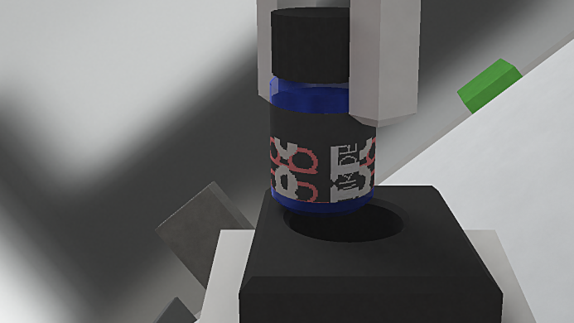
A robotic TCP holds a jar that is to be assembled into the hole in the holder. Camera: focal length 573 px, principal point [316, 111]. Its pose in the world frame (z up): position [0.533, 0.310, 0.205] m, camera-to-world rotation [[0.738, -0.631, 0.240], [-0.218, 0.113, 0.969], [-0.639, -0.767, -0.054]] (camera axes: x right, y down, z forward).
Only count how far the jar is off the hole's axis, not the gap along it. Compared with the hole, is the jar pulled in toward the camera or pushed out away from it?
Pushed out

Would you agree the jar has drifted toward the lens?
No

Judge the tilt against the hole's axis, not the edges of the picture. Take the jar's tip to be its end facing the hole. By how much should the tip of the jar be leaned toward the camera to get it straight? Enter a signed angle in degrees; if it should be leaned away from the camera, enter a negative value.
4°

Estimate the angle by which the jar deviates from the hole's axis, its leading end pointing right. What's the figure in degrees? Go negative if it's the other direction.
0

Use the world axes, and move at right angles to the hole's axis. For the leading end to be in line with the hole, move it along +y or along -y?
-y

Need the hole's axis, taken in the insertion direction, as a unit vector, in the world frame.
[-0.57, 0.30, -0.76]

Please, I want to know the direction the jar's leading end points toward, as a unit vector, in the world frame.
[-0.55, 0.37, -0.75]
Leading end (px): [322, 199]
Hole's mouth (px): [346, 216]
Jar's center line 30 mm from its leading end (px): [323, 59]
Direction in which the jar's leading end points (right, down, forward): [0.00, 0.96, 0.27]
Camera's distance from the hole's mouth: 11.7 cm
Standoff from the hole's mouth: 1.2 mm
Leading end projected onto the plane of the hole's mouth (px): [322, 204]
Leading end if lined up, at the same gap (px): [346, 210]
